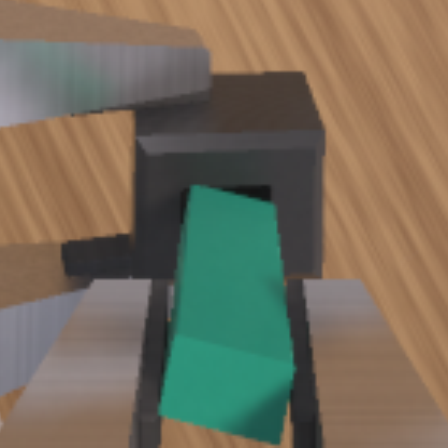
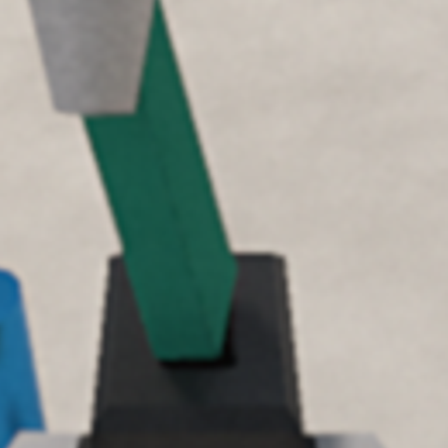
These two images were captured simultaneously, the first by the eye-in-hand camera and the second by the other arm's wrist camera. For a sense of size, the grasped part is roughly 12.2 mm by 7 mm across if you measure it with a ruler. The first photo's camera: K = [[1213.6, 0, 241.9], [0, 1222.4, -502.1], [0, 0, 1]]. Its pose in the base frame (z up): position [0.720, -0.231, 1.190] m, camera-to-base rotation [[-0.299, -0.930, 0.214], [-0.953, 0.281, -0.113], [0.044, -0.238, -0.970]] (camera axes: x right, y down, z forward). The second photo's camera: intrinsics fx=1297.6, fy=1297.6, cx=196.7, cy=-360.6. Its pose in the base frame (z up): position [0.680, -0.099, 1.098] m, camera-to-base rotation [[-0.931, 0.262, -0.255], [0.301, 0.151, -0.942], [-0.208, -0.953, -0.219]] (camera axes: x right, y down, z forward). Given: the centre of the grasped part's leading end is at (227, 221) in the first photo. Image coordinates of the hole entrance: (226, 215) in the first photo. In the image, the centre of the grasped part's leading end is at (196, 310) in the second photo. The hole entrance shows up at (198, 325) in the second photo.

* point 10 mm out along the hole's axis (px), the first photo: (233, 256)
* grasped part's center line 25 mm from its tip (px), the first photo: (227, 283)
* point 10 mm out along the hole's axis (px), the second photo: (198, 240)
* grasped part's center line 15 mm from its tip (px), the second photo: (162, 194)
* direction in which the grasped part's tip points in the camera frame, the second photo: [0.24, 0.94, 0.25]
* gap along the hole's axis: 1.8 mm
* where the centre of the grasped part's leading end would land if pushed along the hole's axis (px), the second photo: (196, 325)
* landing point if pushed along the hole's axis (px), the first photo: (226, 214)
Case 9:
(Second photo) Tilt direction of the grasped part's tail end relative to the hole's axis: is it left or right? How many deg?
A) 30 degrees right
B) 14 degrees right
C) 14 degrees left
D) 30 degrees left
C
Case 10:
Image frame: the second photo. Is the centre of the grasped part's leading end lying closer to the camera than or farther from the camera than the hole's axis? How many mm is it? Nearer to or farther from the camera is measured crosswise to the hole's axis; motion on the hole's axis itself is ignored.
0.0 mm
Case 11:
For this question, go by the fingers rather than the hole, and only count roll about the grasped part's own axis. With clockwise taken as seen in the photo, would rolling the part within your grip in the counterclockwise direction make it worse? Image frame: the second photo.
No
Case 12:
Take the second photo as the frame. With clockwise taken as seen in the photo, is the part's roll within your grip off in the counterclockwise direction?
No
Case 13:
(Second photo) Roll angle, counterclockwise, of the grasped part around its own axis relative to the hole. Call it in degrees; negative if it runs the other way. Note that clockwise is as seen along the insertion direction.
-12
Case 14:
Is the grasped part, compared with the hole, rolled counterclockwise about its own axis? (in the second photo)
no
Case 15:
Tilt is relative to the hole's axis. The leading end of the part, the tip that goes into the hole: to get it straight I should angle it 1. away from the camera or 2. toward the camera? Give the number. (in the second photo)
2
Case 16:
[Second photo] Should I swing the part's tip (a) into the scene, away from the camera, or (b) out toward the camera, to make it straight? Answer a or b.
b
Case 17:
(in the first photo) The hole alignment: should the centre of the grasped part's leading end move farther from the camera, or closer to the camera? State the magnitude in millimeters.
0.1 mm farther
